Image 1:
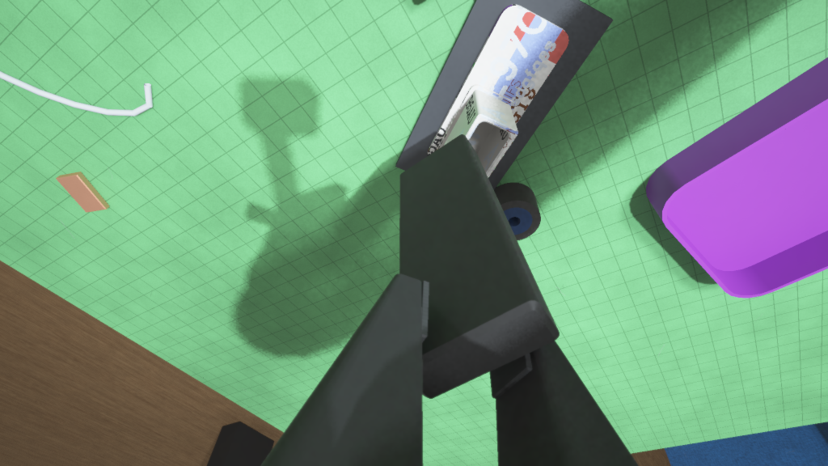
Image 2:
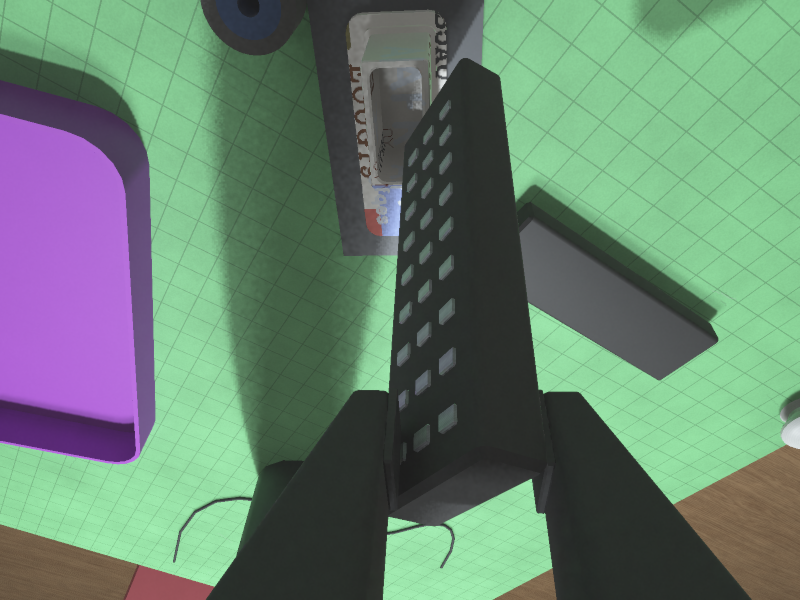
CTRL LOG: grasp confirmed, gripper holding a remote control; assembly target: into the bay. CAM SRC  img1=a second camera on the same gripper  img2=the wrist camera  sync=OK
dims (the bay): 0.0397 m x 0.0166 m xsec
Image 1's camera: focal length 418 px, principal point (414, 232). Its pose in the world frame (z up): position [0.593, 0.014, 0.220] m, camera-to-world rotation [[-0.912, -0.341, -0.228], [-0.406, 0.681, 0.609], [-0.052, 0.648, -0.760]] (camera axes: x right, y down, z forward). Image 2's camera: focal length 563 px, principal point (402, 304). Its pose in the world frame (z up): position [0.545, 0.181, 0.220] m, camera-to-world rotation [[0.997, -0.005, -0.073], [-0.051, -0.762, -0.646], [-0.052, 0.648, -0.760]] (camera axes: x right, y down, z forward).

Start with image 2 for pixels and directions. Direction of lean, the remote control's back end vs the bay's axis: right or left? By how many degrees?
right, 0.9°
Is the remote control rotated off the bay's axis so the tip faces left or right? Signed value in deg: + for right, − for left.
-0.9
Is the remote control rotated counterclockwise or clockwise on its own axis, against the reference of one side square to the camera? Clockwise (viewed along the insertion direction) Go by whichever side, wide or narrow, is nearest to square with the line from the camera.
clockwise
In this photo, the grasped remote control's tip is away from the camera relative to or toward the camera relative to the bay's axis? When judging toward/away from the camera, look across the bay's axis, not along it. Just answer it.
toward
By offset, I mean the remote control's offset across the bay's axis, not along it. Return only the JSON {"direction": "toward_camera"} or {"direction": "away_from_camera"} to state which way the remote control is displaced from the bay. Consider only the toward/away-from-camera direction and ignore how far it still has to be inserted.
{"direction": "toward_camera"}
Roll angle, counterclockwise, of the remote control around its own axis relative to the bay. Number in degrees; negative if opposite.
-31.4
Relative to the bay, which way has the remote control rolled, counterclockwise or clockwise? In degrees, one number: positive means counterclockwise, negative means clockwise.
-31.4
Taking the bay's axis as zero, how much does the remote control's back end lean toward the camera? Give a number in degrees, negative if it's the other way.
-11.1
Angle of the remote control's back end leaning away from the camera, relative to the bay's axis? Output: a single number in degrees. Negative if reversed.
11.1
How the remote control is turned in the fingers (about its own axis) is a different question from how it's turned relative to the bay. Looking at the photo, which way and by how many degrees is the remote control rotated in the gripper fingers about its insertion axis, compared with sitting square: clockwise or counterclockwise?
clockwise, 31.4°
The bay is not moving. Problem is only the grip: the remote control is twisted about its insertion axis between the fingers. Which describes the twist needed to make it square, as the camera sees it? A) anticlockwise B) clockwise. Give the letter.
A
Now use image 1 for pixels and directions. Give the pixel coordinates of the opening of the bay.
(475, 161)
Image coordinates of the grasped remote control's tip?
(437, 165)
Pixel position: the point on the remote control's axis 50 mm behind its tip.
(447, 212)
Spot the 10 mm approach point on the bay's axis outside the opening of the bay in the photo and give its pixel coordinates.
(476, 171)
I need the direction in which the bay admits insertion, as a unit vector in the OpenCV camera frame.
[0.05, -0.65, 0.76]
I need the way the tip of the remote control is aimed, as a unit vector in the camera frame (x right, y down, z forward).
[-0.03, -0.51, 0.86]
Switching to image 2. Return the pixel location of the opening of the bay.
(398, 129)
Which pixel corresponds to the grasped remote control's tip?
(449, 112)
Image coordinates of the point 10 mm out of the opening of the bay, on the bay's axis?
(396, 142)
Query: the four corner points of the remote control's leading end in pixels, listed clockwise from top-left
(464, 59), (496, 76), (437, 158), (408, 145)
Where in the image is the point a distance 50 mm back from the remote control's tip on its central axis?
(451, 221)
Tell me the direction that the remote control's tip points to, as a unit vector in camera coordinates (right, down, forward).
[0.04, -0.78, 0.62]
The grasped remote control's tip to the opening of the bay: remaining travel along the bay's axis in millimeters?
5.4 mm
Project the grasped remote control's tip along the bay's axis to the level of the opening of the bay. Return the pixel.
(449, 106)
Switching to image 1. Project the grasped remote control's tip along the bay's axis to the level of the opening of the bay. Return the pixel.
(437, 159)
